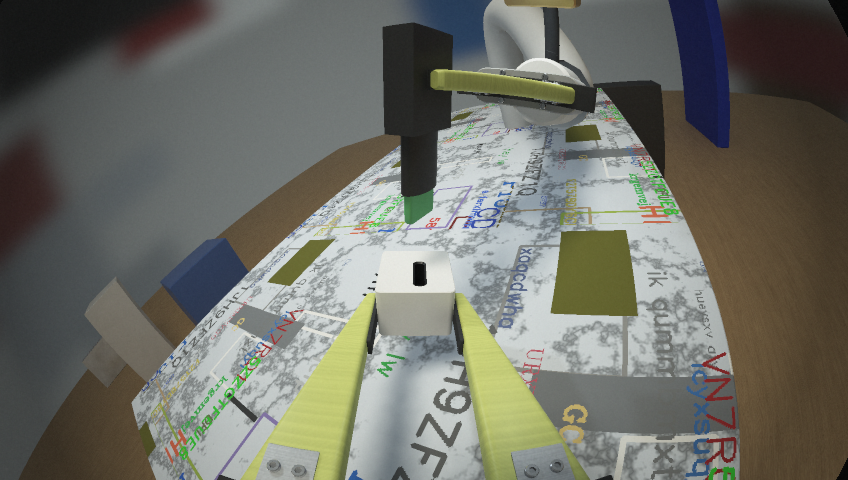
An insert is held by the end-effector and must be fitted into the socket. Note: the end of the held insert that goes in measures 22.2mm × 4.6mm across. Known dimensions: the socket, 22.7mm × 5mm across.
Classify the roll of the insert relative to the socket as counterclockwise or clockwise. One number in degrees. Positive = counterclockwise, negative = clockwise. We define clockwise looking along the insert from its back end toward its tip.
-32

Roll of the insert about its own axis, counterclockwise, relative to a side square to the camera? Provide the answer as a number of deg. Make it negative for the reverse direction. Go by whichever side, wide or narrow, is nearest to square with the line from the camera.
-31

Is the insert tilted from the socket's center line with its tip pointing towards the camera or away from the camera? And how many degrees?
Away, 5°

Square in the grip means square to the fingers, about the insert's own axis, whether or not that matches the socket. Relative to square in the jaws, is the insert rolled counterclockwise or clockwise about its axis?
Counterclockwise

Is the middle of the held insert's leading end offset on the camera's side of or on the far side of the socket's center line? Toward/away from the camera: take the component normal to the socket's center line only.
Far side

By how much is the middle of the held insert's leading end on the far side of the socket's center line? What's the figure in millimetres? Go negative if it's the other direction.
6.8
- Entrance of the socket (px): (419, 273)
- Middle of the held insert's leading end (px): (419, 215)
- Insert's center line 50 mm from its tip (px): (420, 114)
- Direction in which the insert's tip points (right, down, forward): [0.00, 0.86, 0.52]
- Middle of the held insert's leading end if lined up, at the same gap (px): (420, 220)
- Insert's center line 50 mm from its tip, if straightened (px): (419, 113)
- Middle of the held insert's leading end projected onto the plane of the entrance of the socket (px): (419, 266)
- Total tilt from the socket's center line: 5°
